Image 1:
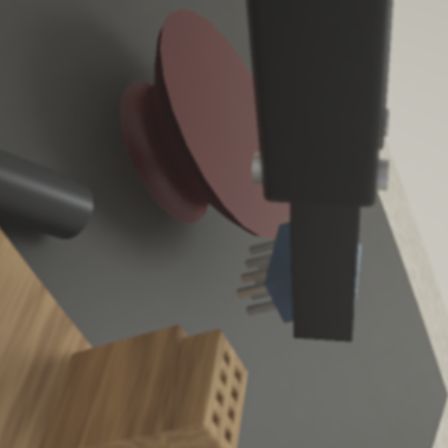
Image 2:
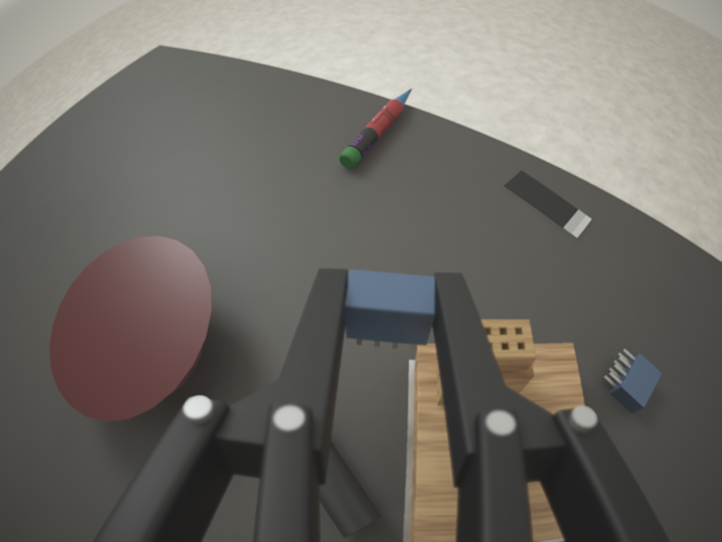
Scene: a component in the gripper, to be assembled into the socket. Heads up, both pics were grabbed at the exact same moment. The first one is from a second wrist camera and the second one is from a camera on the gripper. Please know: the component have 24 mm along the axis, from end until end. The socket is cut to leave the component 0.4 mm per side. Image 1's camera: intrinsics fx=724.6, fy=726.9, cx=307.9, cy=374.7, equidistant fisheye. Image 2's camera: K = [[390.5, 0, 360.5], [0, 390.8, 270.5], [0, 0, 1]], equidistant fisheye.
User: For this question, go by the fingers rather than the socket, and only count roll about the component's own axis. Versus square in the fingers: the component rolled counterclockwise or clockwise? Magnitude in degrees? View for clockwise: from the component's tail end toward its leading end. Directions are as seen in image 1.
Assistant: clockwise, 4°
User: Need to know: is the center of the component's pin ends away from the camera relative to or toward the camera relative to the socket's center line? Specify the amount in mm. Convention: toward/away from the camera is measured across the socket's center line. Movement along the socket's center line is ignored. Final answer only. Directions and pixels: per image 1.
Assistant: away, 24 mm
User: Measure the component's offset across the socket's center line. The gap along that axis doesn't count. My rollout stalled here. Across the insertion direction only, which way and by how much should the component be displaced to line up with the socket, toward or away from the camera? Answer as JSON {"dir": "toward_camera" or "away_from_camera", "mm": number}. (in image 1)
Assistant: {"dir": "toward_camera", "mm": 24}
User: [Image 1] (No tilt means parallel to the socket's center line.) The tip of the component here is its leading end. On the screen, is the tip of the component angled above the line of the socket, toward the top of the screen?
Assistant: Yes
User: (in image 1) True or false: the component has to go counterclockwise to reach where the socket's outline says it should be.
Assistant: True.
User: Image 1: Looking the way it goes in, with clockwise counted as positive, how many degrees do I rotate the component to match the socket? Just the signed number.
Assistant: -3
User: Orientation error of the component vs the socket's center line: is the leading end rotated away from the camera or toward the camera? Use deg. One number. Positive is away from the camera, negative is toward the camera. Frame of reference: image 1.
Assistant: 2
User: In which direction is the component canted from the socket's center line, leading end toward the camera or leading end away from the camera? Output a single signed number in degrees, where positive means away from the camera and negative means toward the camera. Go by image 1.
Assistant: 2
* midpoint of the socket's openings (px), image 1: (227, 395)
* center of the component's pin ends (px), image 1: (249, 280)
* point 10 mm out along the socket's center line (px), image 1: (275, 385)
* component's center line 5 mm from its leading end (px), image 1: (269, 275)
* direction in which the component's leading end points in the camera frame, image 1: [-0.93, 0.17, 0.33]
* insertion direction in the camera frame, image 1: [-0.93, 0.20, 0.30]
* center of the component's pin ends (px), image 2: (386, 337)
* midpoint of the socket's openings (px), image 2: (496, 338)
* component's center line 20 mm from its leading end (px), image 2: (390, 299)
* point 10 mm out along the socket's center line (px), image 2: (505, 321)
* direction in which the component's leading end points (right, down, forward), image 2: [0.01, 0.61, 0.79]
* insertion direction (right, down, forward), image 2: [0.05, 0.61, 0.79]
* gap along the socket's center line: 1 mm
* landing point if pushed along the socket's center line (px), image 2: (386, 338)
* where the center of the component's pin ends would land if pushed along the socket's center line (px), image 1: (245, 280)
